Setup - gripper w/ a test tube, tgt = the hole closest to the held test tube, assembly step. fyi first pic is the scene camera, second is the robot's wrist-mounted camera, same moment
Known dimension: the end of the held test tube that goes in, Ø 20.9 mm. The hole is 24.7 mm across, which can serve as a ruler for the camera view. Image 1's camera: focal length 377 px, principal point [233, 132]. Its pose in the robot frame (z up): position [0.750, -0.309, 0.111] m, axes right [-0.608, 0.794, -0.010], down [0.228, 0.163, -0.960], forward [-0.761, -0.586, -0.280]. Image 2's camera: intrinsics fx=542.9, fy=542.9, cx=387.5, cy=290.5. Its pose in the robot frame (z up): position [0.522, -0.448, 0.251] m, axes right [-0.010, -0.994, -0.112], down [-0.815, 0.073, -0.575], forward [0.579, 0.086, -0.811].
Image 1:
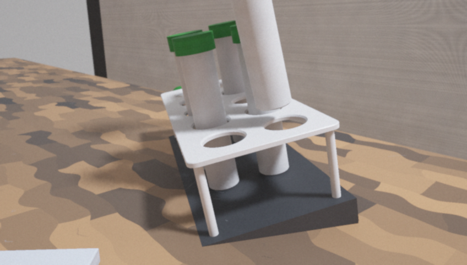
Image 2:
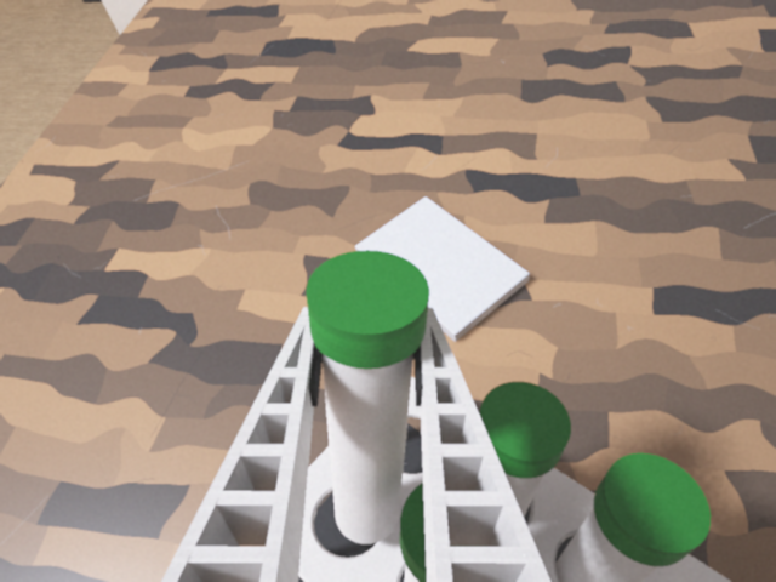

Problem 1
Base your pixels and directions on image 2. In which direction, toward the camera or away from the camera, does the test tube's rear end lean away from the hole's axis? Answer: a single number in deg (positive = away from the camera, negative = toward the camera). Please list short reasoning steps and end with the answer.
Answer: Tip at [367, 512]
50 mm back along its center line: [367, 428]
If it were straight, that would be at [361, 438]
The difference has a component of 9.6 px away from the camera
At about 3.4 px/mm, that's 9.6 / 3.4 = 2.8 mm
Its rear end leans asin(2.8 / 50) = 3° that way, so its tip points toward the camera
Answer: 3
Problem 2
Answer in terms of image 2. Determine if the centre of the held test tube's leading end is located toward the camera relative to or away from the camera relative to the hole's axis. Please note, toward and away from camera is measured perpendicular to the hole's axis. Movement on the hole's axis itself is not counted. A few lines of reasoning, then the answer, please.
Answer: Image 2: tip at [367, 512], hole at [349, 518]
Image 1: tip at [274, 104], hole at [284, 122]
Let g be the gap along the axis, d the offset away from image 2's camera, and s the offset to the right in image 2
s ≈ 6.2 mm
In image 2 it looks 0.7 mm out along the axis: 0.36 g + 0.93 d - 0.04 s = 0.7
In image 1 it looks 10.9 mm out along the axis: 0.95 g - 0.29 d + 0.13 s = 10.9
Solving: g = 9.8 mm, d = -2.8 mm
Answer: Toward
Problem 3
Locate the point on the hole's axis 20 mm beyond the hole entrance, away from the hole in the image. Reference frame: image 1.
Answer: [279, 88]
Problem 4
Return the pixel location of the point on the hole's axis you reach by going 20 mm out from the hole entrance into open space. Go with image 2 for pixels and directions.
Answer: [346, 494]
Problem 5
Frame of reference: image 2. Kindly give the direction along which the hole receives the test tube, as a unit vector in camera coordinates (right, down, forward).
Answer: [0.00, 0.69, 0.72]
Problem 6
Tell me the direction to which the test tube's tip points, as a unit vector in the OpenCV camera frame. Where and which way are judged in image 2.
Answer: [-0.03, 0.73, 0.68]
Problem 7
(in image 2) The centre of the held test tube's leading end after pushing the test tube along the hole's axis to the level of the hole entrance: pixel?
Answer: [368, 524]
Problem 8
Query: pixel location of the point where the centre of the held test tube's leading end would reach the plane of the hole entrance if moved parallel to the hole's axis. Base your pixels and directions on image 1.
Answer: [276, 120]
